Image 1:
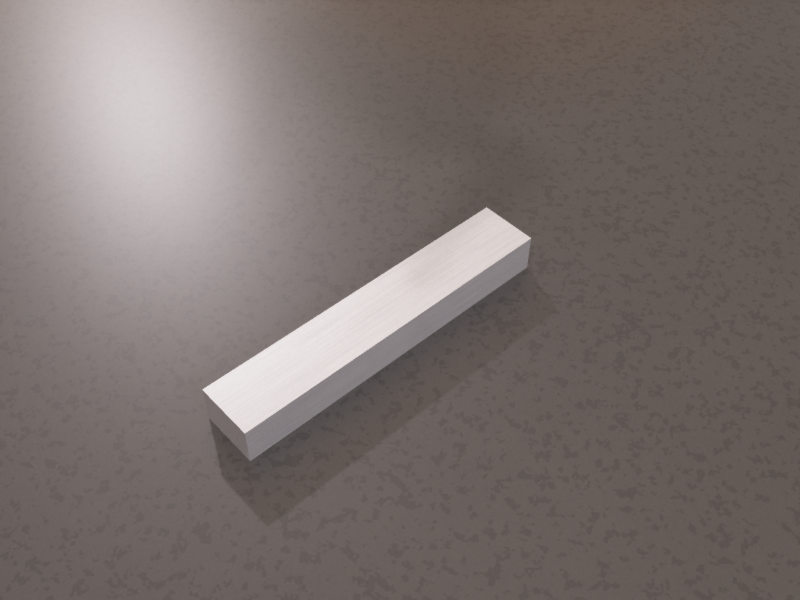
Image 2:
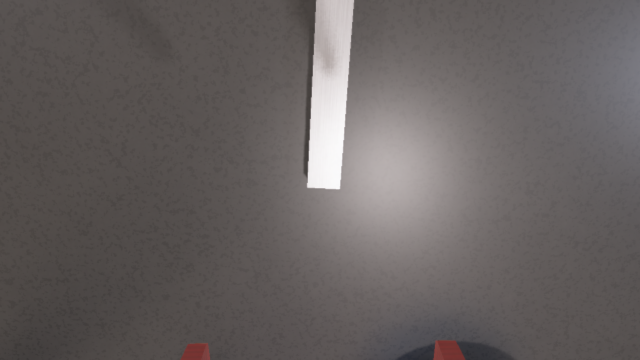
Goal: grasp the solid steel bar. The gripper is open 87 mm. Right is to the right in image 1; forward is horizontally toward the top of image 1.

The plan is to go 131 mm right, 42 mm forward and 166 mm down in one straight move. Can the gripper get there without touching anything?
Yes.
